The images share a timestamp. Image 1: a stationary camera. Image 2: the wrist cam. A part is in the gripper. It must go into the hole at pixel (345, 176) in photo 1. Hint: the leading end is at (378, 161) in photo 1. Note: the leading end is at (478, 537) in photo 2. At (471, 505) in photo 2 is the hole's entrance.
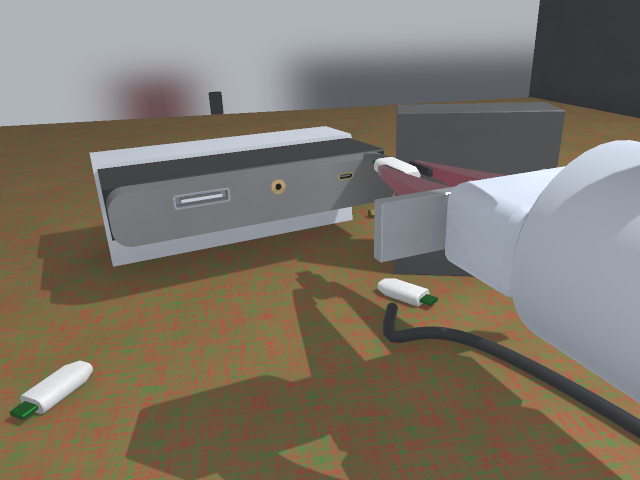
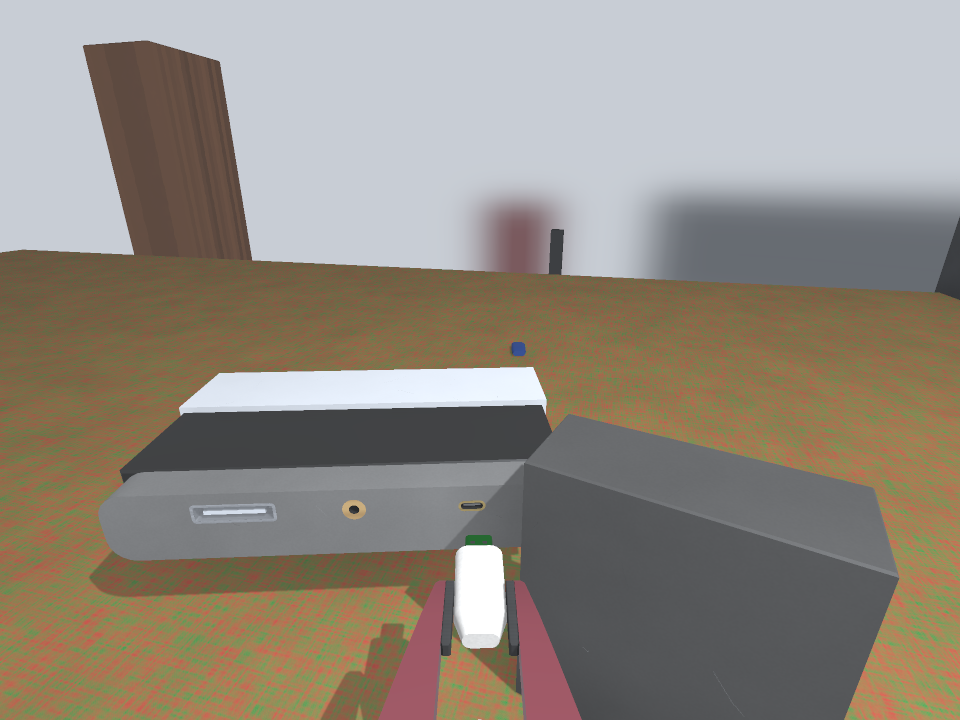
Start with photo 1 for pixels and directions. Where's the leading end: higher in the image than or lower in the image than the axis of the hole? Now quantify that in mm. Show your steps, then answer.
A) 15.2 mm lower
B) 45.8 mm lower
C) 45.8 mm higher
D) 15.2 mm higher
Leading end at (378, 161), hole at (345, 176)
Gap along the axis ≈ 37.3 mm
Pushed straight in, it lands at (346, 149)
Its miss has a component of 24.6 px toward the top of the picture
Scale that way ≈ 1.62 px/mm
Offset = 24.6 / 1.62 = 15.2 mm
Answer: D

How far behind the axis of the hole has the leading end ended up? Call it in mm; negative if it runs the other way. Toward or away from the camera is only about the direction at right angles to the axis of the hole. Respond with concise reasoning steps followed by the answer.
Photo 1: leading end at (378, 161), hole at (345, 176)
Photo 2: leading end at (478, 537), hole at (471, 505)
Let g be the gap along the axis, d the offset away from photo 1's camera, and s the offset downward in photo 1
s ≈ -15.2 mm
In photo 1 it looks 12.8 mm out along the axis: 0.51 g + 0.86 d + 0.04 s = 12.8
In photo 2 it looks 1.5 mm across the axis (right is positive): 0.87 d - 0.49 s = 1.5
Solving: g = 37.8 mm, d = -6.8 mm
Answer: -6.8

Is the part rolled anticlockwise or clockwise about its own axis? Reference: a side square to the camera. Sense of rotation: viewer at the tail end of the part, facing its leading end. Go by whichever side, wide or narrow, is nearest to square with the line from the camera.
anticlockwise

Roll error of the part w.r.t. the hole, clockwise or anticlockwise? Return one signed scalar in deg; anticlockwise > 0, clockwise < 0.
0
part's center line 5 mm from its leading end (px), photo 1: (382, 163)
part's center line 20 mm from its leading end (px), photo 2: (479, 590)
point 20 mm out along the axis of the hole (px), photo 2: (473, 541)
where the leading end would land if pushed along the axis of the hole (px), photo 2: (473, 469)

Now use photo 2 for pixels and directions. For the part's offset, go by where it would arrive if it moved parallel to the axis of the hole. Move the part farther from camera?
Yes

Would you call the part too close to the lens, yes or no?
Yes
